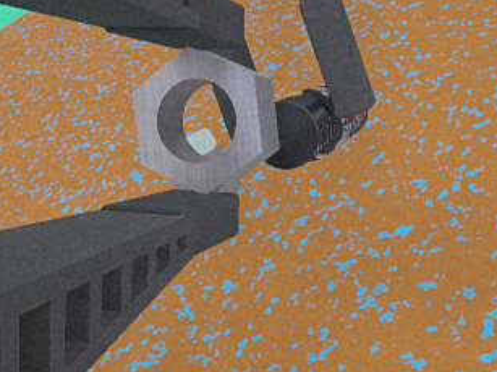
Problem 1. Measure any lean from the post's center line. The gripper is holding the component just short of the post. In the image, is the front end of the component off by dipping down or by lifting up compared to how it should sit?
down
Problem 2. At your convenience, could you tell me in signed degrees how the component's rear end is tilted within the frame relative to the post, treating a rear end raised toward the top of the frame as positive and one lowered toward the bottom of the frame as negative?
+5°
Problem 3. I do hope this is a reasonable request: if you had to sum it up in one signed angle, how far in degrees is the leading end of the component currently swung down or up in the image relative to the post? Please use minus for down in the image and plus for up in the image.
-5°
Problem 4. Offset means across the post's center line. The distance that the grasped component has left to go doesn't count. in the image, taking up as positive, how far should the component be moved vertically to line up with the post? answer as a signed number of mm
-7.6 mm
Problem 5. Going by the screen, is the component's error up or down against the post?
The error is up on the screen.
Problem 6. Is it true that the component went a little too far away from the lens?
Yes
